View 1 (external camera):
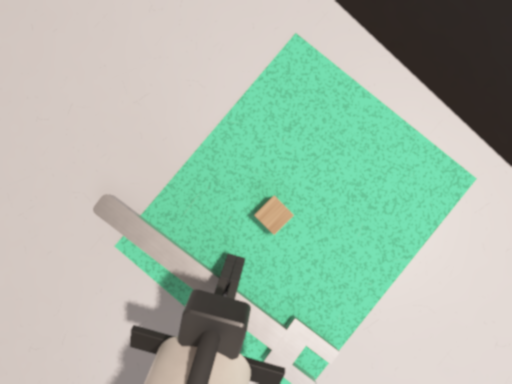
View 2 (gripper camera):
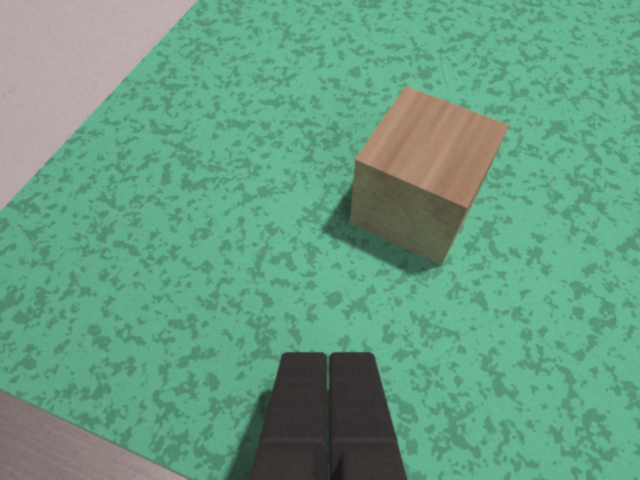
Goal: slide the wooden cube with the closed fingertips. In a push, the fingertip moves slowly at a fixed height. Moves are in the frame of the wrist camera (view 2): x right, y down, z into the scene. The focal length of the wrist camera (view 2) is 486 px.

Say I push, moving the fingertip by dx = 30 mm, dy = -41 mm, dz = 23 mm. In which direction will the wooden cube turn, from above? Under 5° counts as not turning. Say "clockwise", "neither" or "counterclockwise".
counterclockwise

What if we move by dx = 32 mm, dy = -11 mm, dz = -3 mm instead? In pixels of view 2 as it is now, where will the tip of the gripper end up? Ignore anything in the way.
(488, 355)

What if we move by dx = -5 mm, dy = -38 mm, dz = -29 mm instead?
(300, 214)
